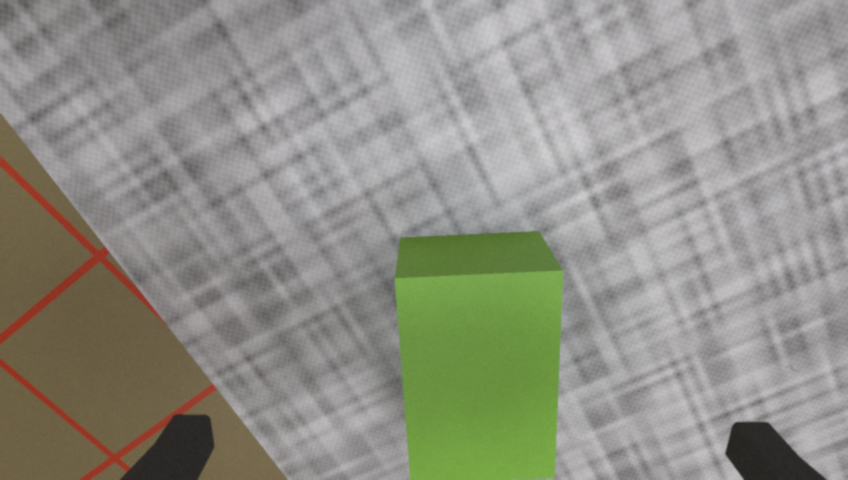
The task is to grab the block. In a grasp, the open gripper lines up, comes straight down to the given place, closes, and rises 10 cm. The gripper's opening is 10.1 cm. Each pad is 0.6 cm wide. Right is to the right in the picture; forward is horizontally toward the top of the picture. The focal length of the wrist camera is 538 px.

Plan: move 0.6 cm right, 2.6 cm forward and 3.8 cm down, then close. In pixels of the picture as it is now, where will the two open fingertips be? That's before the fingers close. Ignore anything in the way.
(279, 241) and (688, 246)

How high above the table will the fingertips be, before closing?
0.7 cm

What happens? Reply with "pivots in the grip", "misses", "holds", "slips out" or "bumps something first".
holds

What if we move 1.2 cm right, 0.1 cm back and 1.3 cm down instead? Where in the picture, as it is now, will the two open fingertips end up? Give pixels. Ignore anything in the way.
(288, 393) and (746, 399)

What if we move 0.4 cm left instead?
(195, 431) and (708, 437)

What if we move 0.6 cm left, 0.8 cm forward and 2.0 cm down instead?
(216, 345) and (663, 351)
